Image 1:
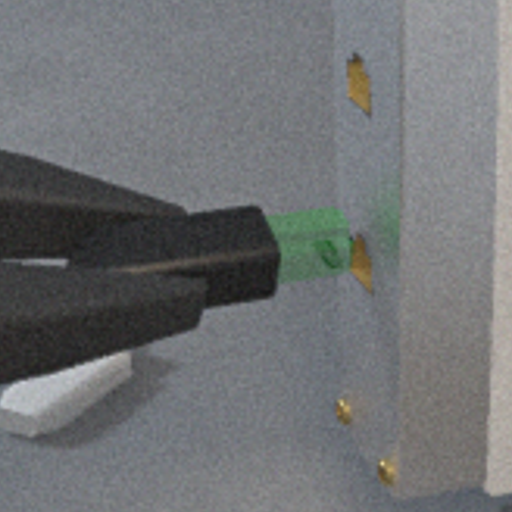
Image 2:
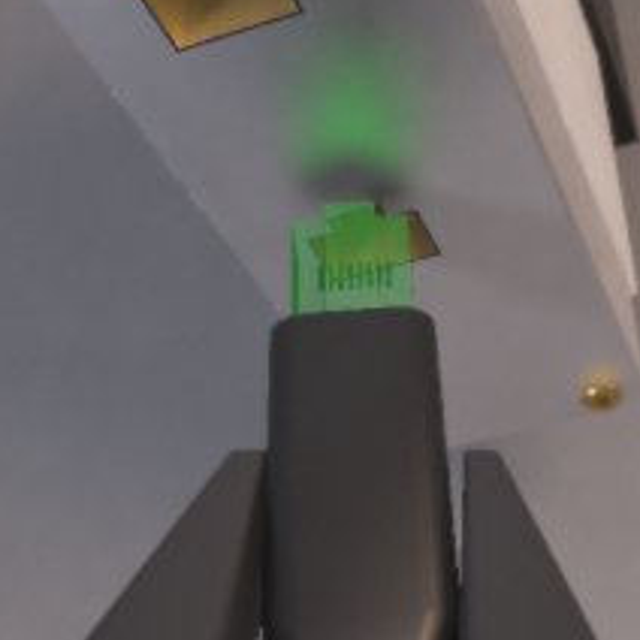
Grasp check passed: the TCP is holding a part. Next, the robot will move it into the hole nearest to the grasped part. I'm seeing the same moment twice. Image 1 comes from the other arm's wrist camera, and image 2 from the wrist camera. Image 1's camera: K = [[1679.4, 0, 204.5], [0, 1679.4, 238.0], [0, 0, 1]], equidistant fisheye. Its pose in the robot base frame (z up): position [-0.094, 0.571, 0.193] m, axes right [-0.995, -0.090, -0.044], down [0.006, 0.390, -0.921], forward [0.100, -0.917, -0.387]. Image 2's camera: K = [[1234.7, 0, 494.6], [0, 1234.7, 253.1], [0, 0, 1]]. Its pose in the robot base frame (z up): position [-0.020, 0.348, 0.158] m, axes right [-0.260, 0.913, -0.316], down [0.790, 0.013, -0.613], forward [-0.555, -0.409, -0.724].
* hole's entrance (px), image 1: (360, 265)
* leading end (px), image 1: (342, 239)
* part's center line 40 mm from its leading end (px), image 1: (135, 270)
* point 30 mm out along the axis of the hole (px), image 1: (206, 287)
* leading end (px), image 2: (352, 238)
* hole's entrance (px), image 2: (374, 246)
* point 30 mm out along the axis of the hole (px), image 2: (372, 488)
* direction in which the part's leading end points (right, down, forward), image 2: [-0.10, -0.73, 0.68]
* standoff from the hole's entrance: 0.0036 m
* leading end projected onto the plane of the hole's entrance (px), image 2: (352, 213)
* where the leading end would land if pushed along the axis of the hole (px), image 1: (360, 236)

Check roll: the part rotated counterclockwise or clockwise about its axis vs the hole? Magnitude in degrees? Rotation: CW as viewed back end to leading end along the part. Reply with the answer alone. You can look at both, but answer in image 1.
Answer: clockwise, 19.0 degrees

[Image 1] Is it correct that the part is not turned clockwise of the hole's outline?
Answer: No

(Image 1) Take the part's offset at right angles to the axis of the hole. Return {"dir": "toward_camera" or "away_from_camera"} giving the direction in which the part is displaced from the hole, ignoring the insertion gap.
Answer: {"dir": "toward_camera"}

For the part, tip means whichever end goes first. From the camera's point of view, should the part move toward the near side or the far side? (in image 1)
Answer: Toward the far side.

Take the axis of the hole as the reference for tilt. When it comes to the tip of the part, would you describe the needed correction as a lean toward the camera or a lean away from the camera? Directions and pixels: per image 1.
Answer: Toward

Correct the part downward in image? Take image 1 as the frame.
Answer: Yes

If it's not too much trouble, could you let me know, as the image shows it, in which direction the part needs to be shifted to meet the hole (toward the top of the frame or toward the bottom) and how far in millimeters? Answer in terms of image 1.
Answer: Toward the bottom of the frame, 5.3 mm
